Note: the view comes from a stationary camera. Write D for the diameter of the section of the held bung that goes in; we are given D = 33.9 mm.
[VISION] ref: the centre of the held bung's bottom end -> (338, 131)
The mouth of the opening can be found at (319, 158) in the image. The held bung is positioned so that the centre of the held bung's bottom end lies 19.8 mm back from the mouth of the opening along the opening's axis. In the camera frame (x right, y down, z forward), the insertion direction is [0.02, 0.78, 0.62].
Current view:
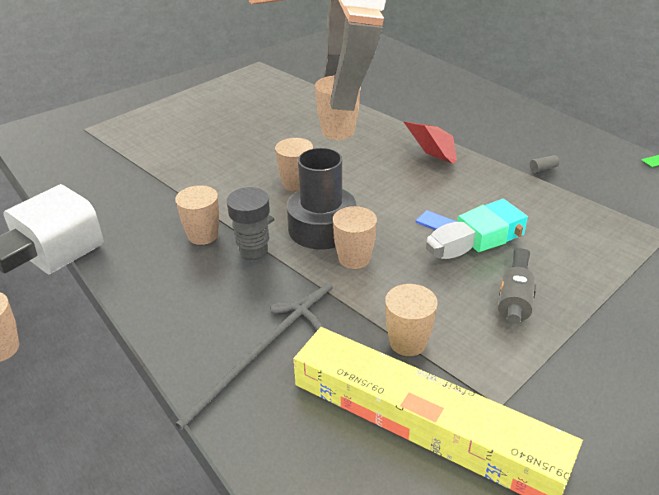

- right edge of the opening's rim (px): (340, 158)
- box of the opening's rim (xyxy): [299, 148, 340, 169]
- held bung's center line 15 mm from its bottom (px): (338, 115)
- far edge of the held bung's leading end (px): (338, 124)
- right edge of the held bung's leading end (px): (354, 131)
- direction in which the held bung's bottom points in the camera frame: [0.02, 0.78, 0.62]
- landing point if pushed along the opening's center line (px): (338, 152)
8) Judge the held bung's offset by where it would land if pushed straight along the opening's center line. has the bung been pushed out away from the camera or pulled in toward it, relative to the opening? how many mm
pushed out away from the camera, 9 mm
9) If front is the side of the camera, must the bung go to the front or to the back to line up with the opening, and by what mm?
To the front, 9 mm.
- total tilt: 0°
